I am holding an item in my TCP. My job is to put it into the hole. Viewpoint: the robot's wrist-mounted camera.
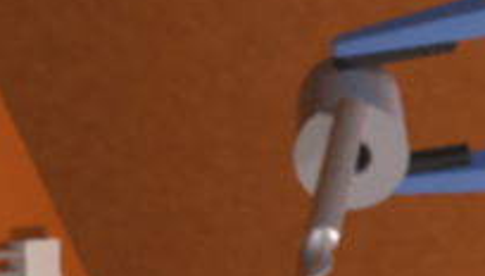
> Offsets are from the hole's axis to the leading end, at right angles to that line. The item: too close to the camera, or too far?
Too close
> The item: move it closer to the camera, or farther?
Farther
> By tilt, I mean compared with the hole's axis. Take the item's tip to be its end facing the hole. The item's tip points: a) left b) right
b
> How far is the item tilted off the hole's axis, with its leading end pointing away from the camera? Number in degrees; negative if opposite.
-16
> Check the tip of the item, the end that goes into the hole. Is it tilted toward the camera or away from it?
Toward the camera
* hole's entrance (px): (351, 157)
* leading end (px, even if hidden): (351, 107)
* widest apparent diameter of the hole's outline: 35 px
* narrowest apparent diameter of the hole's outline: 32 px
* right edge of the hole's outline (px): (368, 155)
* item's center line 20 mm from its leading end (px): (330, 196)
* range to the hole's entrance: 18.5 cm
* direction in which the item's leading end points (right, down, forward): [0.21, -0.68, 0.71]
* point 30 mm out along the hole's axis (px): (356, 246)
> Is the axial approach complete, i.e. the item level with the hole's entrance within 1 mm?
yes
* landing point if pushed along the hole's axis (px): (351, 105)
